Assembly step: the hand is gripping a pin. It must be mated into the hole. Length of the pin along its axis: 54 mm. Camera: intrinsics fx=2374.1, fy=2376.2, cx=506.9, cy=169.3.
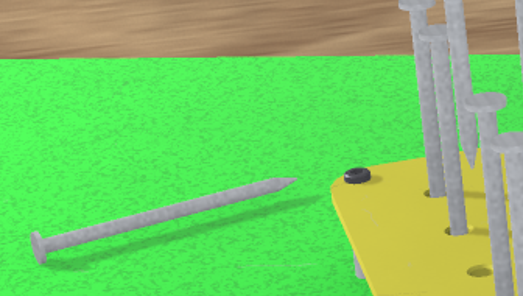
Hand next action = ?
It's lined up and straight, so guide it straight in.

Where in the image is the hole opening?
(482, 270)

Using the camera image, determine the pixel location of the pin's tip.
(472, 168)

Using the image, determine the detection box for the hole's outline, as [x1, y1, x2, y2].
[469, 265, 494, 275]

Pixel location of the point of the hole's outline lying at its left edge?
(469, 271)

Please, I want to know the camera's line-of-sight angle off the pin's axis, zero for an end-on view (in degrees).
69

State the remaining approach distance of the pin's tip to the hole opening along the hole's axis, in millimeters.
18.0 mm

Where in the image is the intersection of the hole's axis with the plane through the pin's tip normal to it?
(471, 168)

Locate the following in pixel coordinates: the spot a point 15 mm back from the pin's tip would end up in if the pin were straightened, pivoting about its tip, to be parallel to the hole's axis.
(463, 79)

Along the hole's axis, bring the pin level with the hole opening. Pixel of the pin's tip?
(483, 271)
